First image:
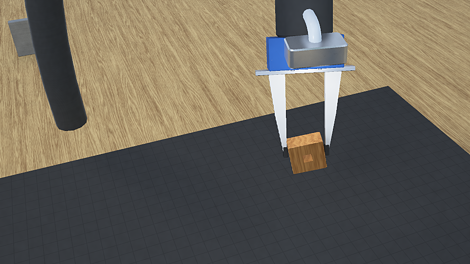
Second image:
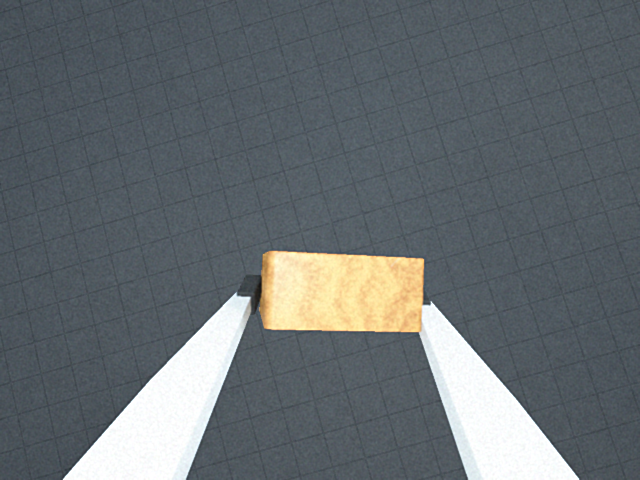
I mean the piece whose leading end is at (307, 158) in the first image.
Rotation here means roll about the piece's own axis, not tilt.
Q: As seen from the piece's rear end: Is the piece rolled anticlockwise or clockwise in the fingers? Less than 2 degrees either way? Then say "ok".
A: Clockwise
